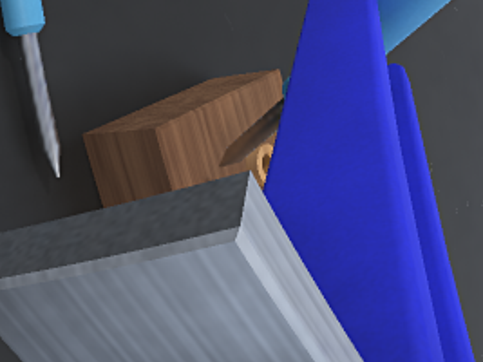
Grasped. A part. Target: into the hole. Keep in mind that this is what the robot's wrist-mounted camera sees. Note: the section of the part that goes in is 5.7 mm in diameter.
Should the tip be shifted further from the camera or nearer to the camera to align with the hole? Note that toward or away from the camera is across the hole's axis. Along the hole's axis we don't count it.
further
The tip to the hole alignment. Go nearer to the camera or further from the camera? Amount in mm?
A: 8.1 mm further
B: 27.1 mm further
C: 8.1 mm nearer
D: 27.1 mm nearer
B
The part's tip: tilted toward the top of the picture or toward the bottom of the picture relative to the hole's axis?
down
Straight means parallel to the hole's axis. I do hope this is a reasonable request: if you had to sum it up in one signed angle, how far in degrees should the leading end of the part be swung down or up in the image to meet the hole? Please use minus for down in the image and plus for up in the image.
+22.9°
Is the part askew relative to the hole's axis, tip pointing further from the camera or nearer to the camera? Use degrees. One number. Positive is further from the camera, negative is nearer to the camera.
+19.3
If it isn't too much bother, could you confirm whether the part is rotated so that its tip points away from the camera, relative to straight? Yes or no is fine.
Yes
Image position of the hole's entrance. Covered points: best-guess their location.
[268, 164]
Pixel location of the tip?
[220, 166]
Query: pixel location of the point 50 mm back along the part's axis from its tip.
[319, 80]
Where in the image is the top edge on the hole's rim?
[267, 154]
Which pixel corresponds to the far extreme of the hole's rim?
[274, 163]
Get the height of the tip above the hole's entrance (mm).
0.4 mm
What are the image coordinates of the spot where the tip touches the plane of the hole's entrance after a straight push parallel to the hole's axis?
[219, 166]
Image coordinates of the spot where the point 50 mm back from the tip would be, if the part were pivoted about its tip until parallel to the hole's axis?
[375, 154]
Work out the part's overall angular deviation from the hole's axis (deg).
29.6°
